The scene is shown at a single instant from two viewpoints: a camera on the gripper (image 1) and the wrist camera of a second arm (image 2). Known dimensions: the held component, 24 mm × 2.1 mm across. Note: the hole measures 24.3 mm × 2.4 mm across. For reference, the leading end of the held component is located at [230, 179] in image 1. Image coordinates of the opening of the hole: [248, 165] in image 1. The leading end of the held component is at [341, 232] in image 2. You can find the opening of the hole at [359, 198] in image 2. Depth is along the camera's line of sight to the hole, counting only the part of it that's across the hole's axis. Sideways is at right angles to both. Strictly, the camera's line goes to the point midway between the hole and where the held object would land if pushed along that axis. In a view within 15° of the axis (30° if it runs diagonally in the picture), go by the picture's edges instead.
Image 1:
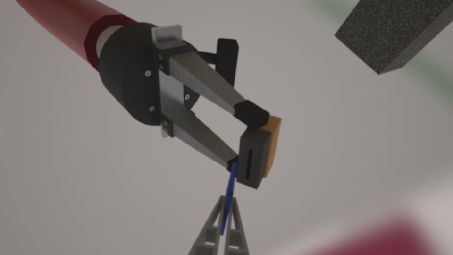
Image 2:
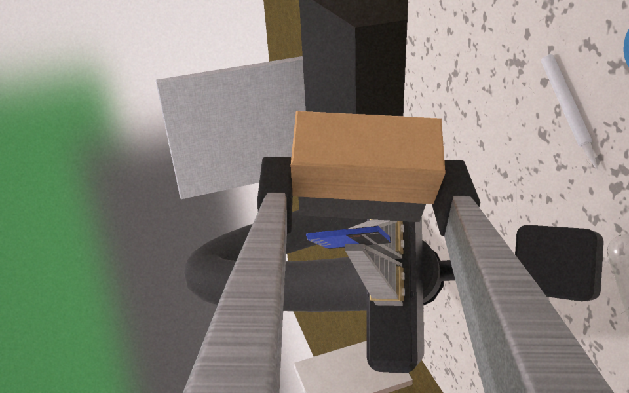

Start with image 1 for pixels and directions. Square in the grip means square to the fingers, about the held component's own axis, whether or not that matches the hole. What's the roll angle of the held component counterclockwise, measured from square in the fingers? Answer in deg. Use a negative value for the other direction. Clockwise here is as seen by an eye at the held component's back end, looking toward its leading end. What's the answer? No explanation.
-5

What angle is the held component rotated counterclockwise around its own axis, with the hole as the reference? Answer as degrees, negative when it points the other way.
-5

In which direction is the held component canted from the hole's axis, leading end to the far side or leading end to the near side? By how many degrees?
20° to the far side

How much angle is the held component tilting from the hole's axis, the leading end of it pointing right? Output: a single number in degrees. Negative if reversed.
-14

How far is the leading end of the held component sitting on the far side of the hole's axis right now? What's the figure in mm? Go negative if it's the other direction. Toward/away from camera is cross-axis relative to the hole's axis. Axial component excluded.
6.6

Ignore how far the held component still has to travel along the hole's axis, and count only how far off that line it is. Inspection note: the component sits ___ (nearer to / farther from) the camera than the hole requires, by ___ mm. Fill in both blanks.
Farther from, 6.6 mm

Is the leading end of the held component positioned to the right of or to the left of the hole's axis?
left

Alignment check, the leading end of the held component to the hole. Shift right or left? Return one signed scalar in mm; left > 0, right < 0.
-4.4
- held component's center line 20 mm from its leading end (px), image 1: [227, 200]
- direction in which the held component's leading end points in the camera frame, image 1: [0.09, -0.35, 0.93]
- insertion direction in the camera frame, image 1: [0.44, -0.49, 0.75]
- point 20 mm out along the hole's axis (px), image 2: [355, 227]
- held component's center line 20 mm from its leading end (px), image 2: [353, 239]
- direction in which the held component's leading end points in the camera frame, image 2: [-0.26, -0.19, -0.95]
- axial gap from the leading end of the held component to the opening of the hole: 11.8 mm
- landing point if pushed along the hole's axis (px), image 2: [343, 215]
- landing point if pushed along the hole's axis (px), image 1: [238, 167]

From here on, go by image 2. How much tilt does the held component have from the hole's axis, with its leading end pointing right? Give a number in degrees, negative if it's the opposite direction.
-12

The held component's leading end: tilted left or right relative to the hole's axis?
left
